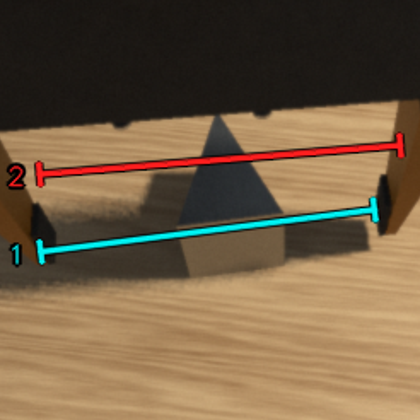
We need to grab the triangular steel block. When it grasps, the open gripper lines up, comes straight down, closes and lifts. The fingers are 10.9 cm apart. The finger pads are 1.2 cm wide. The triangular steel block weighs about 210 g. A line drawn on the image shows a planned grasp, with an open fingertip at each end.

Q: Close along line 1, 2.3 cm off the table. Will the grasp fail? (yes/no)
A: no
